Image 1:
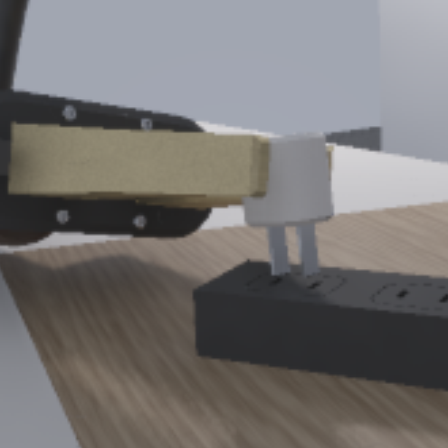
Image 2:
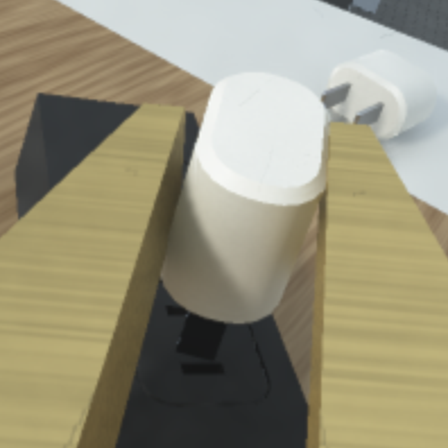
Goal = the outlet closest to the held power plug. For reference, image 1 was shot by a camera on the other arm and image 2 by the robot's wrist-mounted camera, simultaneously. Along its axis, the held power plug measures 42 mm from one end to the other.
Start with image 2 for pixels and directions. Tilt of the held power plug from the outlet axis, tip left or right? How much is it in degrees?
Right, 1 degree
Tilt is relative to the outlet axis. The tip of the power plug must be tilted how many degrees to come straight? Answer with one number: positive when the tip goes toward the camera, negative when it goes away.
+9°
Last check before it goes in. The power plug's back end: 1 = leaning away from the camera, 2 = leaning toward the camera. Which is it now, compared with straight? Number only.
2
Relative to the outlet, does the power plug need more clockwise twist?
No.
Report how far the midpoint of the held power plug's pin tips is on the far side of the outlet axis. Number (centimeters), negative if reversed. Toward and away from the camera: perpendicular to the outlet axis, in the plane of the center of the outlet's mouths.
0.08
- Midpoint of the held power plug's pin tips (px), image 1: [296, 275]
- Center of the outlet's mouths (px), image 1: [295, 283]
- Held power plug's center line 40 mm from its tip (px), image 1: [280, 143]
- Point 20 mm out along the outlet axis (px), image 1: [293, 219]
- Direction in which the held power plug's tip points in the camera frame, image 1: [0.12, 0.99, 0.09]
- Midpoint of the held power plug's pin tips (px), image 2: [201, 322]
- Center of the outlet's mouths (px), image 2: [194, 338]
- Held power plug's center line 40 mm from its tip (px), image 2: [266, 136]
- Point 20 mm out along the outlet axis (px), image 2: [231, 240]
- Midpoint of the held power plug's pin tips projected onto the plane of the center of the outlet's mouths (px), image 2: [196, 336]
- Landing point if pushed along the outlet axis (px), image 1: [296, 284]
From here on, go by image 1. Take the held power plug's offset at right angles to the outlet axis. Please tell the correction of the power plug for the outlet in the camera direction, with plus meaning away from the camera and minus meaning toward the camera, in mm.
+0.7 mm
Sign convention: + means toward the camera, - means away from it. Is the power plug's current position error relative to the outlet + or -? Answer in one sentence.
The error is +.
